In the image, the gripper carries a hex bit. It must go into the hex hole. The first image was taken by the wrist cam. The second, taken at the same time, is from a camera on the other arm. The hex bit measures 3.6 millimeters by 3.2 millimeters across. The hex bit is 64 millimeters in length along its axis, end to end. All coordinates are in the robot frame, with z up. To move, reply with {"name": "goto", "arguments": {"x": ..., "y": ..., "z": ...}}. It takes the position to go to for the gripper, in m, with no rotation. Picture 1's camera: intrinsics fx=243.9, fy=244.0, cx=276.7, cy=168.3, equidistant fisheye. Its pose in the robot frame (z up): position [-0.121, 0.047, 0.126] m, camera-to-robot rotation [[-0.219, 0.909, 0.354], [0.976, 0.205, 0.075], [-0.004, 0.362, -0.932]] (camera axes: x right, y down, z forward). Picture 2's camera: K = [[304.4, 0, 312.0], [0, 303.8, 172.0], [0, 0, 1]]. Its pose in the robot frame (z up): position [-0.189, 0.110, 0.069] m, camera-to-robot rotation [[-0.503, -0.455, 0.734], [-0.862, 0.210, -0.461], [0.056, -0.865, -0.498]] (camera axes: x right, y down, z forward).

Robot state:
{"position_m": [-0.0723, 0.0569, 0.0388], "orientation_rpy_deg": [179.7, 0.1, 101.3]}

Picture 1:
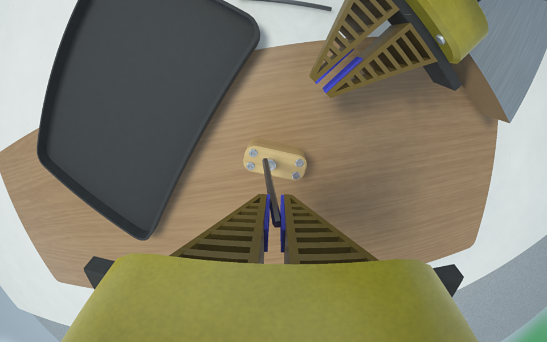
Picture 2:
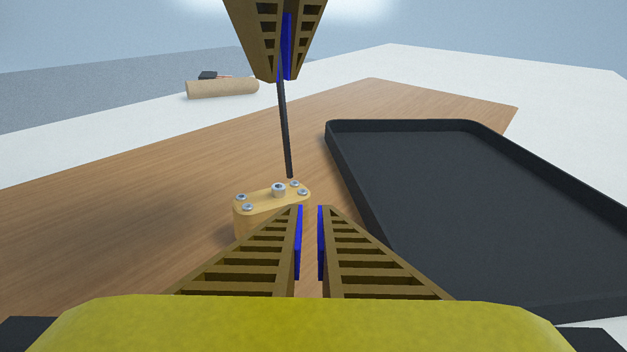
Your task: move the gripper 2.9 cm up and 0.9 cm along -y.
{"name": "goto", "arguments": {"x": -0.0723, "y": 0.0479, "z": 0.0678}}

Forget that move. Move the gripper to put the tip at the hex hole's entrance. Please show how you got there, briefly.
Now at [-0.0723, 0.0569, 0.0388]
Move by [0.0055, 0.0037, -0.0074]
x: -0.0723 + 0.0055 = -0.0668
y: 0.0569 + 0.0037 = 0.0606
z: 0.0388 - 0.0074 = 0.0314
Answer: {"name": "goto", "arguments": {"x": -0.0668, "y": 0.0606, "z": 0.0314}}
